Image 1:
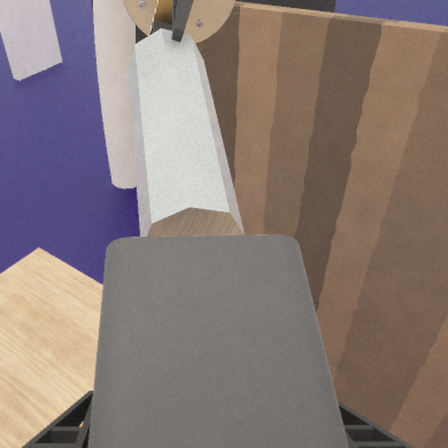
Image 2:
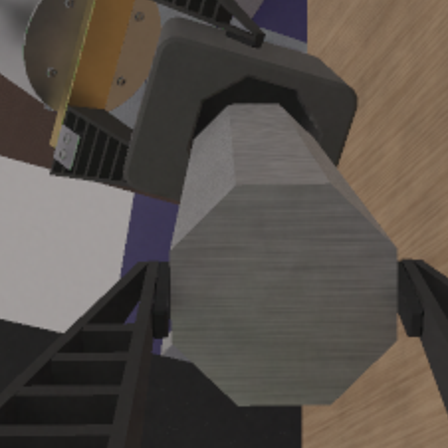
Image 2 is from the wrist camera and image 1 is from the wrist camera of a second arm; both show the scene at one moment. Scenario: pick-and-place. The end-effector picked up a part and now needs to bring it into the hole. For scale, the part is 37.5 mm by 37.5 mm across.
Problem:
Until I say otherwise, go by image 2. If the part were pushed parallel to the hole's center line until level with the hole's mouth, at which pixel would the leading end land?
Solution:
[246, 139]
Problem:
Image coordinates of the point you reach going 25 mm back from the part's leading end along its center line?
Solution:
[257, 180]
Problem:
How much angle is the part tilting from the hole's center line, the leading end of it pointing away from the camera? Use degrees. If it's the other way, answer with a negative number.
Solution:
6
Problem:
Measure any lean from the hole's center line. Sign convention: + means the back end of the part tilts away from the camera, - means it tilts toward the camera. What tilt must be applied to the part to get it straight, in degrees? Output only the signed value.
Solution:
+6
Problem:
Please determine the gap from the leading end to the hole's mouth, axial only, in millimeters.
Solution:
31.3
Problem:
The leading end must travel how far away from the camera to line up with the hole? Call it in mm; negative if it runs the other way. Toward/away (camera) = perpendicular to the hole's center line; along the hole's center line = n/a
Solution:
1.8
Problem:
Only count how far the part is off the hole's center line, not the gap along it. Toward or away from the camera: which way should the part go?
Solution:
Away from the camera
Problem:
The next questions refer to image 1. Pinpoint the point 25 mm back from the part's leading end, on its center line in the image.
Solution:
[185, 195]
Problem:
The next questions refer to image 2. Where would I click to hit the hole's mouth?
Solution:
[254, 141]
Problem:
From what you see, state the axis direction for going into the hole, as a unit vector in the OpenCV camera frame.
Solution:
[-0.04, -0.18, 0.98]
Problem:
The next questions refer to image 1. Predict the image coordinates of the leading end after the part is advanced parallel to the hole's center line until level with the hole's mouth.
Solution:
[196, 308]
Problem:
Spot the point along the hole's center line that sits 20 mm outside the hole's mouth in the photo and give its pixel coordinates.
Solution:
[193, 269]
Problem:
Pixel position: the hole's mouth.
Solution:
[196, 313]
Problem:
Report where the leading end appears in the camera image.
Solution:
[192, 242]
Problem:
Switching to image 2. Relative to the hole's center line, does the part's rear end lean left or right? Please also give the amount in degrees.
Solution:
1 degree left
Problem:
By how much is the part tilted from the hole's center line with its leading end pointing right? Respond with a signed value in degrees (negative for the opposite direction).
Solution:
1
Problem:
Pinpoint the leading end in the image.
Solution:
[254, 164]
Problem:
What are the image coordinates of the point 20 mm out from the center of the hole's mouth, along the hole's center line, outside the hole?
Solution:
[260, 157]
